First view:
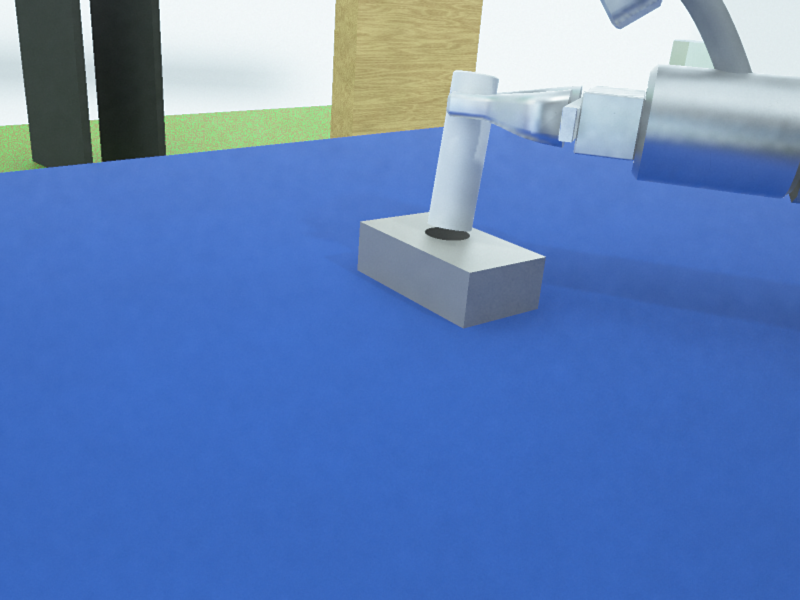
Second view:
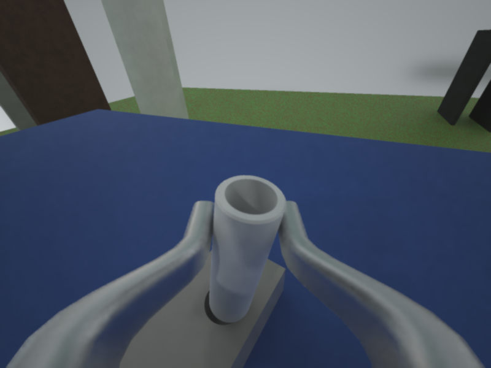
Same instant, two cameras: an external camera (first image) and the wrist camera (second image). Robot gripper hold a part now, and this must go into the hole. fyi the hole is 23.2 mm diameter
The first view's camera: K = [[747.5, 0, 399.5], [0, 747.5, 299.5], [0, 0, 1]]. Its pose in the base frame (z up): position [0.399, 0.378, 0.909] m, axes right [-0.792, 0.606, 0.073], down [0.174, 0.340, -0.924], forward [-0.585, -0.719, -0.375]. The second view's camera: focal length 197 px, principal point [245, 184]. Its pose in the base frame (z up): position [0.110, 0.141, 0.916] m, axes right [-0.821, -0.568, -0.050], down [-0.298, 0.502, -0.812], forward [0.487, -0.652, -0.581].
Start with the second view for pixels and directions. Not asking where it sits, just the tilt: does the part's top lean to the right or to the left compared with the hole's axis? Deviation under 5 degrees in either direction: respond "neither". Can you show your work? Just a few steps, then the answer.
Lower end at [230, 298]
50 mm back along its center line: [241, 243]
If it were straight, that would be at [218, 239]
The difference has a component of 21.3 px to the right
At about 2.54 px/mm, that's 21.3 / 2.54 = 8.4 mm
Its top leans asin(8.4 / 50) = 10° that way, so its lower end points to the left
Final answer: right

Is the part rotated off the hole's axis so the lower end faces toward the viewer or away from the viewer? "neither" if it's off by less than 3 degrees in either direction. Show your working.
Lower end at [230, 298]
50 mm back along its center line: [241, 243]
If it were straight, that would be at [218, 239]
The difference has a component of 8.7 px toward the viewer
At about 2.03 px/mm, that's 8.7 / 2.03 = 4.3 mm
Its top leans asin(4.3 / 50) = 5° that way, so its lower end points away from the viewer
Final answer: away

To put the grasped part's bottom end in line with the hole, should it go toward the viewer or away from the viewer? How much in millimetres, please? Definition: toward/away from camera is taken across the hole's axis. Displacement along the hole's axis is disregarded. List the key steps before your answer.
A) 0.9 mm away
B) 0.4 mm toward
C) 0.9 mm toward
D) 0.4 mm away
The second view: lower end at [230, 298], hole at [225, 300]
The first view: lower end at [449, 226], hole at [447, 233]
Let g be the gap along the axis, d the offset away from the second view's camera, and s the offset to the right in the second view
s ≈ 2.9 mm
In the second view it looks 0.3 mm out along the axis: 0.42 g + 0.91 d - 0.02 s = 0.3
In the first view it looks 3.5 mm out along the axis: 0.96 g - 0.02 d + 0.29 s = 3.5
Solving: g = 2.8 mm, d = -0.9 mm
Final answer: A

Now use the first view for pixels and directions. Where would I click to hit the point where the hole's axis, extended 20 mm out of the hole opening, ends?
[451, 195]

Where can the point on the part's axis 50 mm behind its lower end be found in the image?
[467, 127]

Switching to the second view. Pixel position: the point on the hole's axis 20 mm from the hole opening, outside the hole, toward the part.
[220, 282]

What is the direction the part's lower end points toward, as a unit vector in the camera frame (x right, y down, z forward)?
[-0.14, 0.79, 0.60]

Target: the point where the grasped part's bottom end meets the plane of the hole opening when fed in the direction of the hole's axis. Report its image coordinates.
[230, 300]

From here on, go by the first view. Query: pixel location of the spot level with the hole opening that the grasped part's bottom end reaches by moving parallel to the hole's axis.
[449, 232]

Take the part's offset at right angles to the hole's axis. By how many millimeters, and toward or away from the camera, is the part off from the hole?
2.9 mm away from the camera.
